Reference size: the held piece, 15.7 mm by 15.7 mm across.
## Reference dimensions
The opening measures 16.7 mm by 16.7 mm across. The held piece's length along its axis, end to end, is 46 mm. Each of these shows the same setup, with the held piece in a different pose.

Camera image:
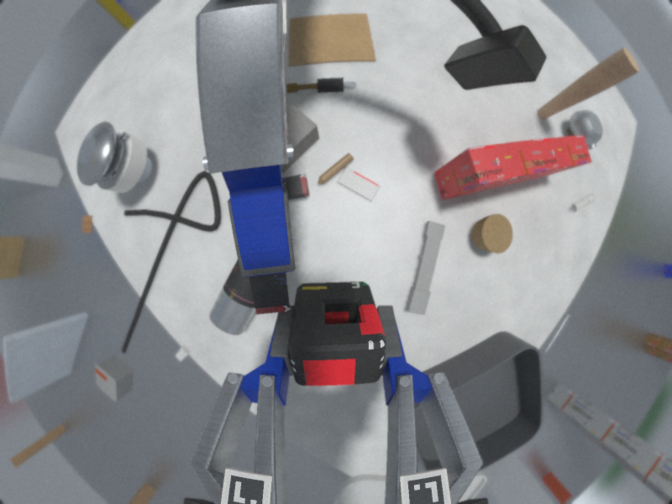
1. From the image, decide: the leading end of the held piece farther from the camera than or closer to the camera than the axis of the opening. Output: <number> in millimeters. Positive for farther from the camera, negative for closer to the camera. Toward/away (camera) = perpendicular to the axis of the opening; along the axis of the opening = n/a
5.6
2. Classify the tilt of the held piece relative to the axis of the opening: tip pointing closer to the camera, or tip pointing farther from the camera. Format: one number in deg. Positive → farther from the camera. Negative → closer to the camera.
0.0
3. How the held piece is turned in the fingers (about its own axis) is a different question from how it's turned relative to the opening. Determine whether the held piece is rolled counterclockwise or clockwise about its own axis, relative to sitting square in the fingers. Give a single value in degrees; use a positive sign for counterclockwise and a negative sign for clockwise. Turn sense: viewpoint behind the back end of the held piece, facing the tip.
0.0
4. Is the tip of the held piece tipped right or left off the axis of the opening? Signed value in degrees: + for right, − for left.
0.0
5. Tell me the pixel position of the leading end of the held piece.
(273, 303)

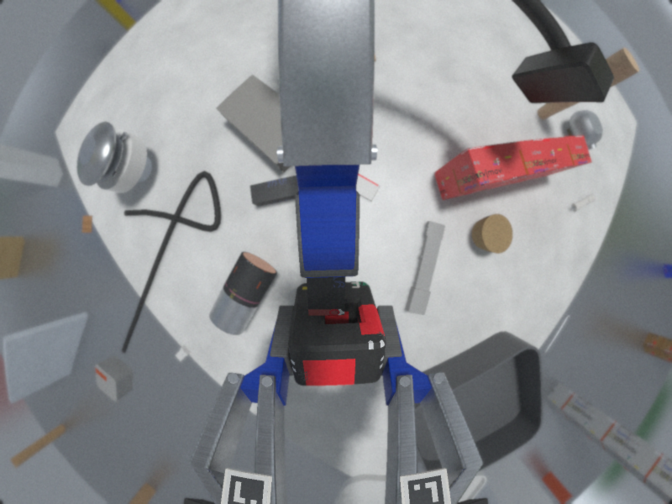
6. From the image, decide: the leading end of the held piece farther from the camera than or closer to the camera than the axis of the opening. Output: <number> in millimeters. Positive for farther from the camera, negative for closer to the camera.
-0.2
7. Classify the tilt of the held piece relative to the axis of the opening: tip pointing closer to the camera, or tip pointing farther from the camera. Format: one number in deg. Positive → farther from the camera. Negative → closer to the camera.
1.1
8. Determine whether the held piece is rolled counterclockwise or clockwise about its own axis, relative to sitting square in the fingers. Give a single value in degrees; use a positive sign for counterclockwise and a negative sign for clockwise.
0.0
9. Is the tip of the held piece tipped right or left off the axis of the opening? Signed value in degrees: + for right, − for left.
-1.1
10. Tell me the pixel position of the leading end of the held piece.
(326, 305)

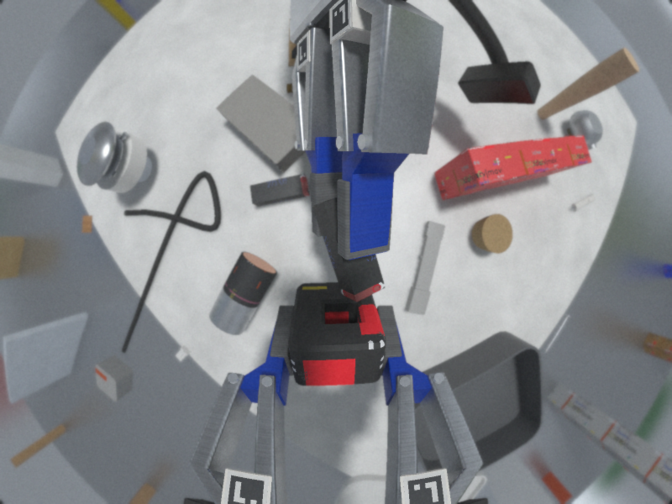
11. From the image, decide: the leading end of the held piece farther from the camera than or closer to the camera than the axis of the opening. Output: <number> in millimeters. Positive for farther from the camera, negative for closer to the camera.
5.3
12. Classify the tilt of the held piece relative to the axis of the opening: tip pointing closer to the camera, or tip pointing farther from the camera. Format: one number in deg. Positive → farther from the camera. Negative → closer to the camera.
-11.0
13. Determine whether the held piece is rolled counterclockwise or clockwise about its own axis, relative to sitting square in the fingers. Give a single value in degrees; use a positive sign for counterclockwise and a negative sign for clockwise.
1.8
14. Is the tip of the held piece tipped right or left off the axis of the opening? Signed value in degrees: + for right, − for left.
18.2
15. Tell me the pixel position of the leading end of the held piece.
(363, 291)

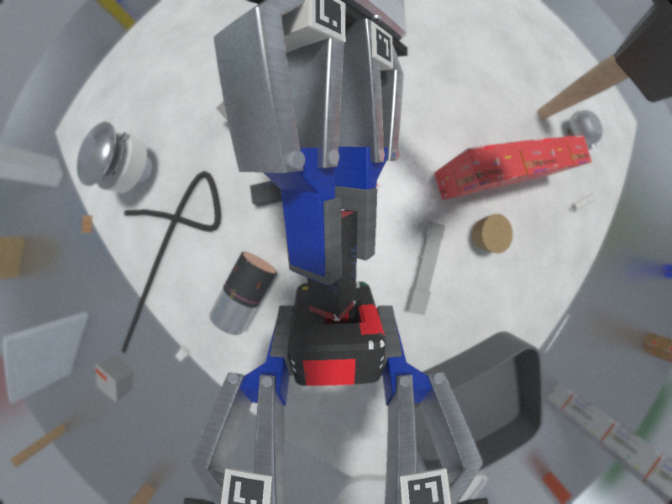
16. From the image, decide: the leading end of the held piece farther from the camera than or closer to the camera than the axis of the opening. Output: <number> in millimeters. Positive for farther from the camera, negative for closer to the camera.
-0.1
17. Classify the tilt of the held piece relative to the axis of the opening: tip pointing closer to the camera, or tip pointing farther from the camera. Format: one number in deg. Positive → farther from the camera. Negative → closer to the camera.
0.0
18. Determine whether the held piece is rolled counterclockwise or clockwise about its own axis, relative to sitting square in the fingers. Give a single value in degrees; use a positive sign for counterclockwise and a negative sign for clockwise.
6.2
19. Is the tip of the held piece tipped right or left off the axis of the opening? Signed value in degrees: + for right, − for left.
0.0
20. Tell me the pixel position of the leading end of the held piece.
(332, 308)
